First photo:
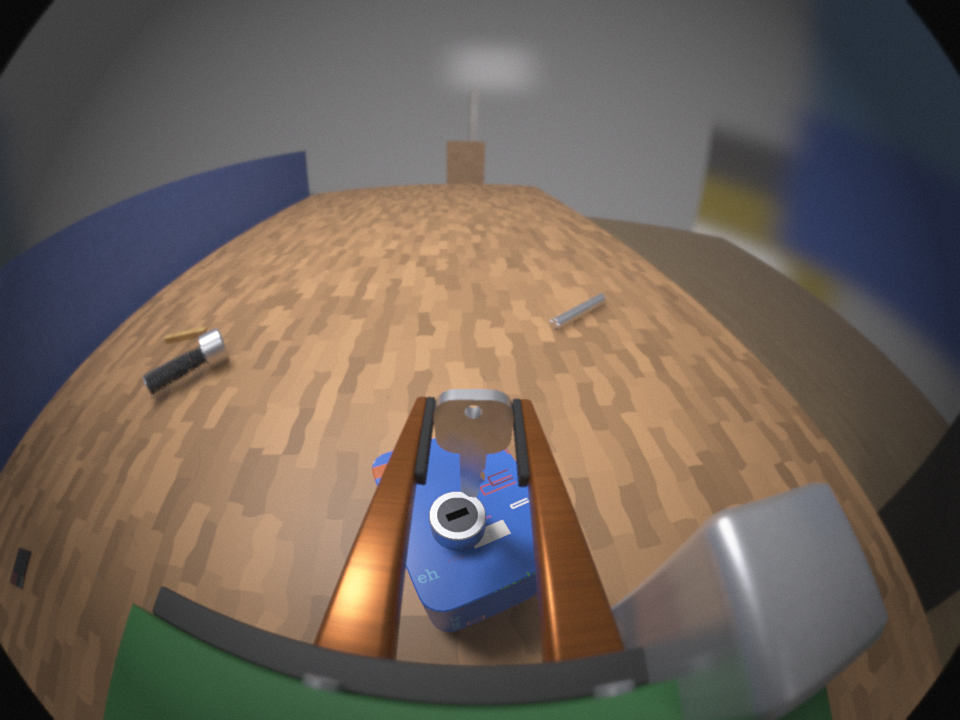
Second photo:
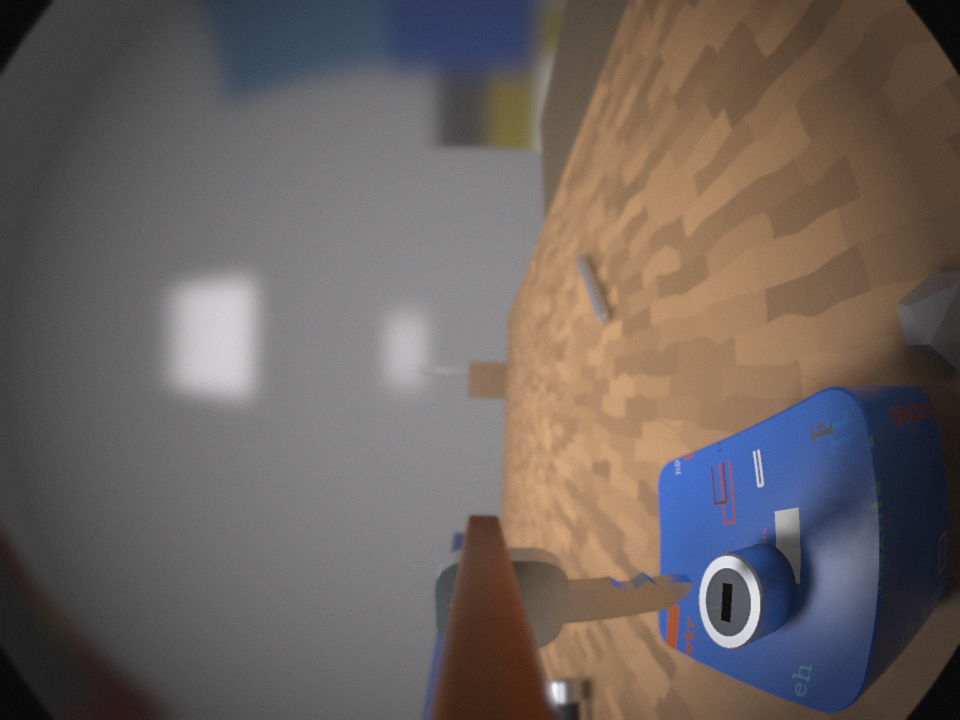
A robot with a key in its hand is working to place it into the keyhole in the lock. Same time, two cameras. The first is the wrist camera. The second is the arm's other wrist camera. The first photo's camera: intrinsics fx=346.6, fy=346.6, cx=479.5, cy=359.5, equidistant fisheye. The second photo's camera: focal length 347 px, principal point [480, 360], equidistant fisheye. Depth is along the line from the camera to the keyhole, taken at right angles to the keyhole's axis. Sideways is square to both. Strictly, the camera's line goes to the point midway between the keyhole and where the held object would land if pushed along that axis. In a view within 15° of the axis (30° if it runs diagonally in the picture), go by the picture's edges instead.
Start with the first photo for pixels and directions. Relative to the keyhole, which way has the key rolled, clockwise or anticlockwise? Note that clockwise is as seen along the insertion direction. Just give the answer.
Clockwise
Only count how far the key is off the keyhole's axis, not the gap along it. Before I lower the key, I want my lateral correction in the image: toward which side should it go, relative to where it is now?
The left.
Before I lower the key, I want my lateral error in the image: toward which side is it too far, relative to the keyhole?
The right.
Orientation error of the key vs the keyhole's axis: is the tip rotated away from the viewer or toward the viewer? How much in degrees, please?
Toward, 1°
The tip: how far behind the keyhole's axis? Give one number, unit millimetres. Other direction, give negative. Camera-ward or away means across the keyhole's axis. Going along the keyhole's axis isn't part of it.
2.7
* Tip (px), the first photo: [472, 493]
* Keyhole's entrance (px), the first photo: [457, 514]
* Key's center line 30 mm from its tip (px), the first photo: [473, 425]
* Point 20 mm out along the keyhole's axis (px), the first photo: [455, 480]
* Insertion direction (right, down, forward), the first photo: [-0.03, 0.81, 0.59]
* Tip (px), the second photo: [687, 583]
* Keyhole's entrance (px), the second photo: [726, 602]
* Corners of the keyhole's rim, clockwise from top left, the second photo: [722, 582], [732, 584], [730, 622], [720, 620]
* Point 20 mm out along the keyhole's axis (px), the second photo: [626, 628]
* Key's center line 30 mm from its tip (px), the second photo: [505, 604]
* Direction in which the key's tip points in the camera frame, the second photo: [1.00, 0.03, -0.03]
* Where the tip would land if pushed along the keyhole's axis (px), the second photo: [726, 573]
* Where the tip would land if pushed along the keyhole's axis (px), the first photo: [472, 507]
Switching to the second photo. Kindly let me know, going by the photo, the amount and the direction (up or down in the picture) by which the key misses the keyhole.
Up, 5.5 mm
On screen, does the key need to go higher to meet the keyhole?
No
